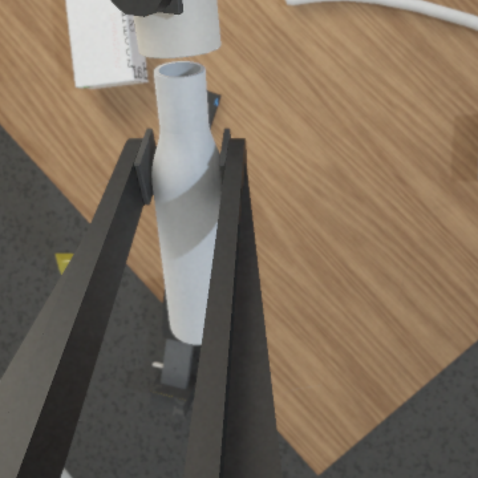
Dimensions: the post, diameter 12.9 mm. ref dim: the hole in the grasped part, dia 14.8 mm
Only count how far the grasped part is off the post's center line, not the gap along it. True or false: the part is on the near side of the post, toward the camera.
True

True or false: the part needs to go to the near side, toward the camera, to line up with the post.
False

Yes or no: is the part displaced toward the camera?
Yes

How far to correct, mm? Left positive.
0.7 mm

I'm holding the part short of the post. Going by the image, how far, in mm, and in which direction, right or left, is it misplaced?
0.7 mm, right

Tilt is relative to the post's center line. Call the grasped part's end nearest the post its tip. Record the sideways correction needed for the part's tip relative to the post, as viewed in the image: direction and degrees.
Left, 2°

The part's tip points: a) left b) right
b

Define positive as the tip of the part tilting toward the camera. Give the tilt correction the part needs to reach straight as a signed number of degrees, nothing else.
-6

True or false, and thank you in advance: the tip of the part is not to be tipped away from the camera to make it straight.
False

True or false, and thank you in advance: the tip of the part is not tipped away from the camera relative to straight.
True
